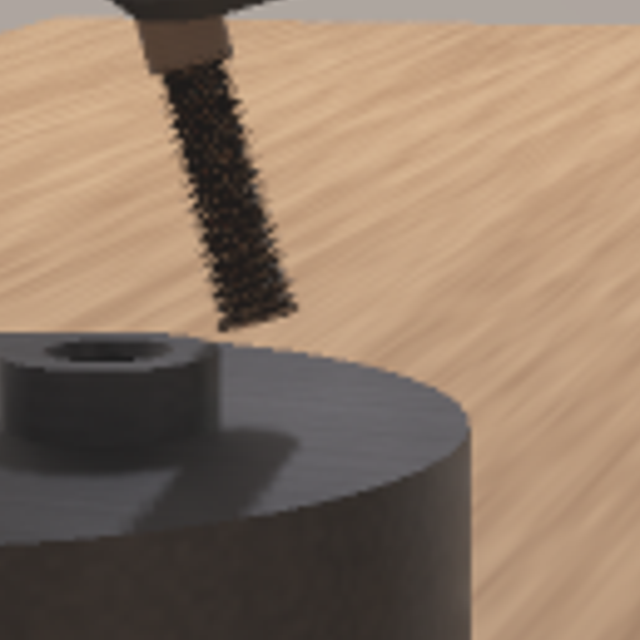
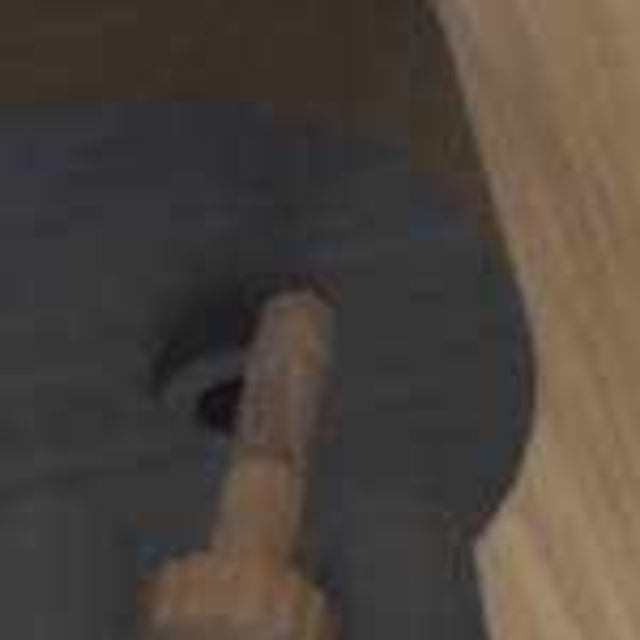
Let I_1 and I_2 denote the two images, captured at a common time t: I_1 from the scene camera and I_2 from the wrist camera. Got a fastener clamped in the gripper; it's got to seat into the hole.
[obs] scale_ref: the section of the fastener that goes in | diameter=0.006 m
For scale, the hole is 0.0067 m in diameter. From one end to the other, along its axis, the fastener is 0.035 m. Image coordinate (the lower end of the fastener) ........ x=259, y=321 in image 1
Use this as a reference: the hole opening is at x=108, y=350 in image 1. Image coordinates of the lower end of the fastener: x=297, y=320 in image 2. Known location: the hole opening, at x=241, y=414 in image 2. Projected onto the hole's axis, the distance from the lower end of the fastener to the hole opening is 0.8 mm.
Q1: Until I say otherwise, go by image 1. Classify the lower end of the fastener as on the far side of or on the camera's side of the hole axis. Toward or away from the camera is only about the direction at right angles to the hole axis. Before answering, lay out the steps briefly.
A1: Image 1: tip at x=259, y=321, hole at x=108, y=350
Image 2: tip at x=297, y=320, hole at x=241, y=414
Let g be the gap along the axis, d the offset away from image 1's camera, and s the offset to the right in image 1
s ≈ 10.0 mm
In image 1 it looks 1.7 mm out along the axis: 0.98 g + 0.18 d = 1.7
In image 2 it looks -6.7 mm out along the axis: 0.68 g - 0.61 d - 0.4 s = -6.7
Solving: g = 0.8 mm, d = 5.3 mm
=> far side

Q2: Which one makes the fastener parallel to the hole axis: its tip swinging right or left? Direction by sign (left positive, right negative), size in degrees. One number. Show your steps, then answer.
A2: Tip at x=259, y=321
10 mm back along its center line: x=221, y=175
If it were straight, that would be at x=257, y=172
The difference has a component of 36.0 px left
At about 15.11 px/mm, that's 36.0 / 15.11 = 2.4 mm
Its tail end leans asin(2.4 / 10) = 14° that way, so its tip points right
=> 14

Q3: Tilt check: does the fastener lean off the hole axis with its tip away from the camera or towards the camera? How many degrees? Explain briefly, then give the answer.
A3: If it were straight, the fastener would be seen about 80° from end-on
It's seen about 86° from end-on
Its tail end leans 86 - 80 = 6° away from the camera, so its tip points towards the camera
=> towards, 6°
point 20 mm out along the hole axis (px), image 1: x=102, y=44
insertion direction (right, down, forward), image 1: [0.01, 0.98, 0.18]
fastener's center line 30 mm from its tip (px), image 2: x=237, y=617
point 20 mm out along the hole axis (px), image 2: x=265, y=590
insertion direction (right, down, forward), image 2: [0.00, -0.75, 0.66]
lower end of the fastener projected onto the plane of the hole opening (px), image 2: x=296, y=313
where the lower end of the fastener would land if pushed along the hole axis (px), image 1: x=259, y=333

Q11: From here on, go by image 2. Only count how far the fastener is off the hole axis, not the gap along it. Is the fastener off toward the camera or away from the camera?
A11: toward the camera

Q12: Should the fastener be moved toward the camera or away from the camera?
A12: away from the camera
